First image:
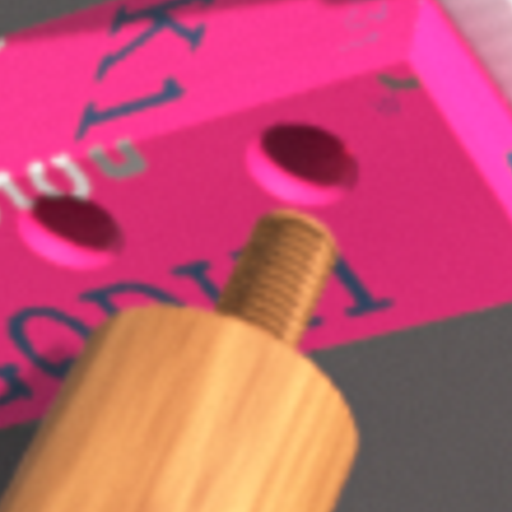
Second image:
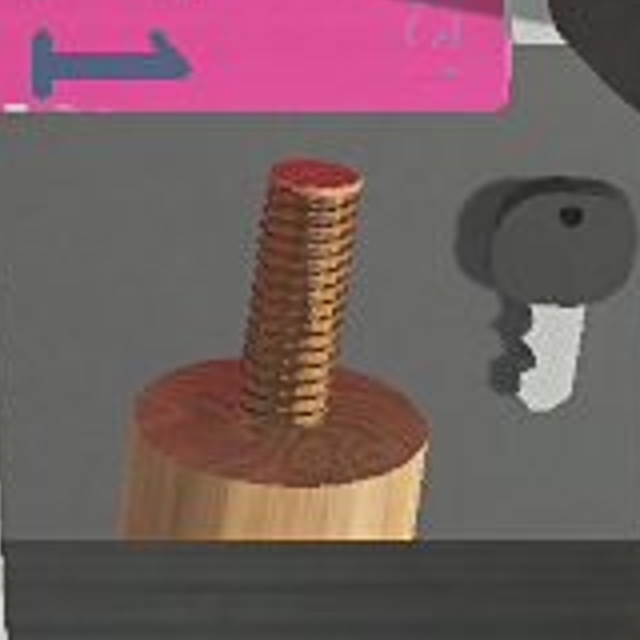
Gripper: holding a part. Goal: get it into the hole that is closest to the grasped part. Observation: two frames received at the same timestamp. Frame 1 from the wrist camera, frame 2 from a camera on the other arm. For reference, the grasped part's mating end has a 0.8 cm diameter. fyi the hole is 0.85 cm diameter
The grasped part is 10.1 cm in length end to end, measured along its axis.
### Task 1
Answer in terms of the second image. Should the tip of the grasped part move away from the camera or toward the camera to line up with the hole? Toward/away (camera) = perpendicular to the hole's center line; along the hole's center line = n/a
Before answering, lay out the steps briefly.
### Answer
The second image: tip at (315, 173), hole at (311, 78)
The first image: tip at (296, 240), hole at (303, 164)
Let g be the gap along the axis, d the offset away from the second image's camera, and s the offset to the right in the second image
s ≈ 0.3 mm
In the second image it looks 7.6 mm out along the axis: 0.95 g - 0.3 d = 7.6
In the first image it looks 6.7 mm out along the axis: 0.72 g + 0.59 d - 0.37 s = 6.7
Solving: g = 8.4 mm, d = 1.3 mm
So: toward
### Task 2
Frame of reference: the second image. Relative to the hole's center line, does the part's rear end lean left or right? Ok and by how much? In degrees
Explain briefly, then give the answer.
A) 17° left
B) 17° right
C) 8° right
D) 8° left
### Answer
Tip at (315, 173)
20 mm back along its center line: (282, 417)
If it were straight, that would be at (318, 409)
The difference has a component of 36.0 px left
At about 12.32 px/mm, that's 36.0 / 12.32 = 2.9 mm
Its rear end leans asin(2.9 / 20) = 8° that way, so its tip points right
So: D
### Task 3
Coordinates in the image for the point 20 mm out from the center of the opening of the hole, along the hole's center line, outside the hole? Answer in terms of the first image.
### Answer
(264, 329)
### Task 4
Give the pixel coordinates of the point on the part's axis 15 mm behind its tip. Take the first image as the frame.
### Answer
(238, 363)
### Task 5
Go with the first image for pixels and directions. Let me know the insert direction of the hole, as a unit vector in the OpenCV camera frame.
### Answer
[0.08, -0.81, 0.59]
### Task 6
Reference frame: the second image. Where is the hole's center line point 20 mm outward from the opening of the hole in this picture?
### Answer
(313, 318)
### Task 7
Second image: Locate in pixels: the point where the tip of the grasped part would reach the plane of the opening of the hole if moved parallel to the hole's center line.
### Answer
(314, 73)
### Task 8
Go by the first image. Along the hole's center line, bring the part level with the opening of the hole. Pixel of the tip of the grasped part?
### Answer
(311, 174)
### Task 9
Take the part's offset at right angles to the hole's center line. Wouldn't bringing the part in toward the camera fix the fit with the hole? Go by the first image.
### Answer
Yes
